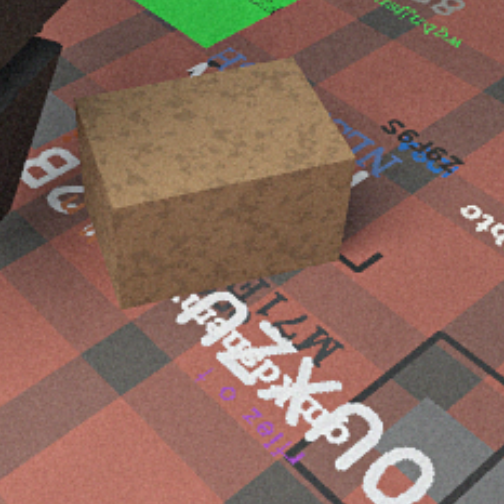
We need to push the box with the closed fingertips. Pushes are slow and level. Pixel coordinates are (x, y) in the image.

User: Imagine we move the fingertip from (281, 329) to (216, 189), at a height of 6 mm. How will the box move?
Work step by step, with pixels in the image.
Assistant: In the image, it goes mostly up.
The center of mass is at (208, 181). Projected to the push's height, it's at (207, 214).
The push's line passes right of the center of mass.
Pushing up, right of the center of mass, turns it counterclockwise.
Answer: It slides, and turns counterclockwise by about 50° (seen from above).
